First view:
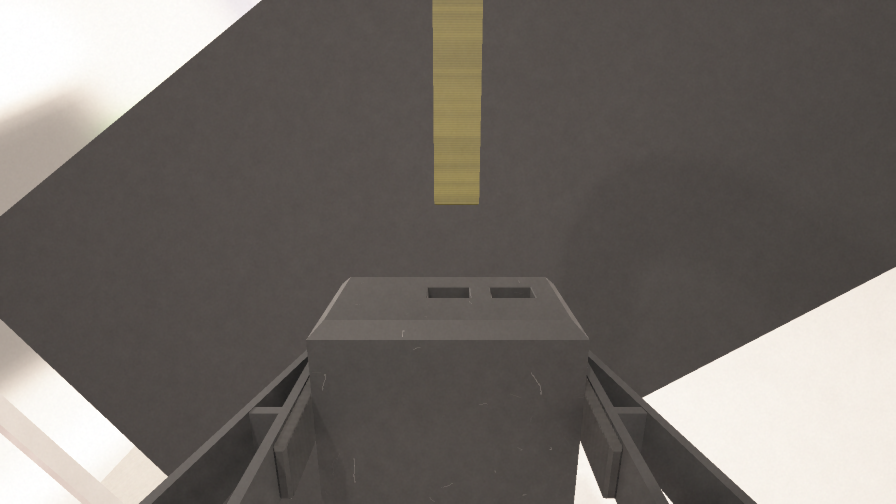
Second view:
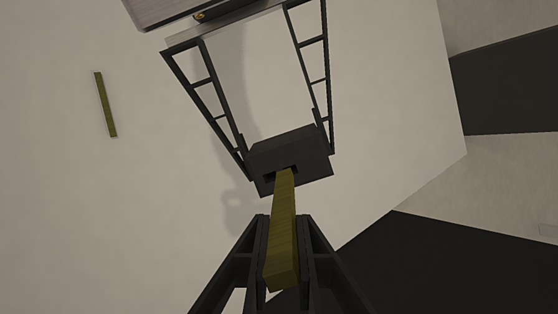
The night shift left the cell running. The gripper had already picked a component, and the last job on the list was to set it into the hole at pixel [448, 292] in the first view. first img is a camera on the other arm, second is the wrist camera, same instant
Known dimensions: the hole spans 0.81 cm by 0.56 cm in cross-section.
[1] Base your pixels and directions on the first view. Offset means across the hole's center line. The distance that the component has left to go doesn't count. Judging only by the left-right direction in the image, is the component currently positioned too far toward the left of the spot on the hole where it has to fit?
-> No
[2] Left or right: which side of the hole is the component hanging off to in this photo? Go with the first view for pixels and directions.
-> right
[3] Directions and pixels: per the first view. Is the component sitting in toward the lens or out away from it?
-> in
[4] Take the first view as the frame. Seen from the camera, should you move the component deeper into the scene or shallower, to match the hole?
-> Deeper
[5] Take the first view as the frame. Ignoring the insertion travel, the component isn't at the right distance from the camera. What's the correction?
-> Move it farther from the camera.
